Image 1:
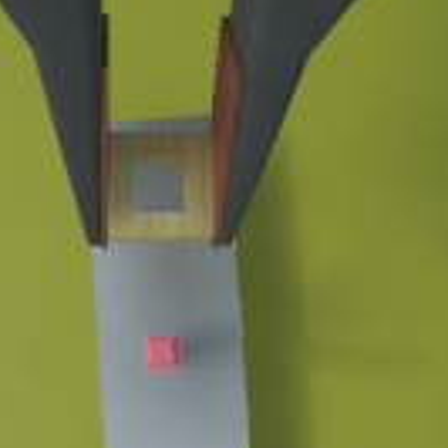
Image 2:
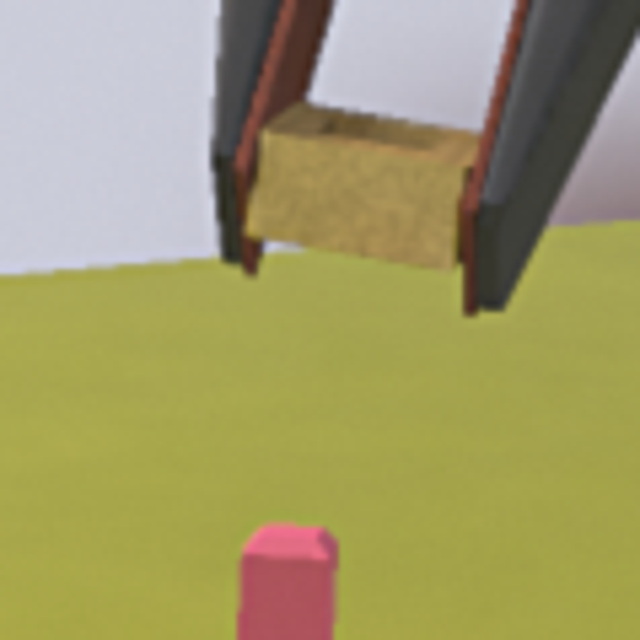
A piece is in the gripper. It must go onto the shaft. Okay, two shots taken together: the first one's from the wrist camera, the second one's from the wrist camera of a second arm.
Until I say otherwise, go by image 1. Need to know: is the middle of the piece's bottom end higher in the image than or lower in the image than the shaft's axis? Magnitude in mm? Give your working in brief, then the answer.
Leading end at [157, 190], shaft at [161, 351]
Gap along the axis ≈ 17.3 mm
Pushed straight on, it lands at [161, 207]
Its miss has a component of 144.4 px toward the top of the picture
Scale that way ≈ 5.48 px/mm
Offset = 144.4 / 5.48 = 26.4 mm
=> Higher, 26.4 mm

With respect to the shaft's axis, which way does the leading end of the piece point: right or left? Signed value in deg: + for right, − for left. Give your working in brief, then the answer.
Leading end at [157, 190]
10 mm back along its center line: [162, 181]
If it were straight, that would be at [154, 178]
The difference has a component of 7.2 px right
At about 6.59 px/mm, that's 7.2 / 6.59 = 1.1 mm
Its back end leans asin(1.1 / 10) = 6° that way, so its leading end points left
=> -6

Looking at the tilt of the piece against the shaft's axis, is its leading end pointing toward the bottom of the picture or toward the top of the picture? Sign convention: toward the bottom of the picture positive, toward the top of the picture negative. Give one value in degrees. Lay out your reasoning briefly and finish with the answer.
Leading end at [157, 190]
10 mm back along its center line: [162, 181]
If it were straight, that would be at [154, 178]
The difference has a component of 3.4 px toward the bottom of the picture
At about 6.47 px/mm, that's 3.4 / 6.47 = 0.5 mm
Its back end leans asin(0.5 / 10) = 3° that way, so its leading end points toward the top of the picture
=> -3

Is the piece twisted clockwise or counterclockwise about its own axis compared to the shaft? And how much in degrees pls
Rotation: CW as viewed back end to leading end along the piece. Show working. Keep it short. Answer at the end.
Across its leading end, its midline runs from [107, 190] to [207, 190]
Matched to the shaft, that would run from [107, 193] to [207, 187]
So it's rolled about 4° clockwise
=> Clockwise, 4 degrees
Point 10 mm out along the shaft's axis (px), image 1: [159, 352]
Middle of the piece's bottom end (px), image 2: [366, 236]
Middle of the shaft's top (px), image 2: [291, 531]
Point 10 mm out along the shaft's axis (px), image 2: [298, 386]
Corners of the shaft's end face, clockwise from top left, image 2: [266, 524], [322, 527], [316, 538], [259, 535]
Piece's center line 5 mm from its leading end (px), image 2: [376, 172]
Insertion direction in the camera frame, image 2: [-0.05, 1.00, -0.05]
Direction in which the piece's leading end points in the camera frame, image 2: [-0.15, 0.99, 0.01]
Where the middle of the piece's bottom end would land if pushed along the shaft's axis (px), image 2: [355, 462]

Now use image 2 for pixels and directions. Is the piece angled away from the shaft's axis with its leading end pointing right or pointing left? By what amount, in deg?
Left, 6 degrees

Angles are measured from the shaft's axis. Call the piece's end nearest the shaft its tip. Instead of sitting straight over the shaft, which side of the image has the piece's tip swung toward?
Left

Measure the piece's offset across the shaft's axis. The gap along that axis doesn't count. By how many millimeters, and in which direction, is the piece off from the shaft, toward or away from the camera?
26.0 mm away from the camera
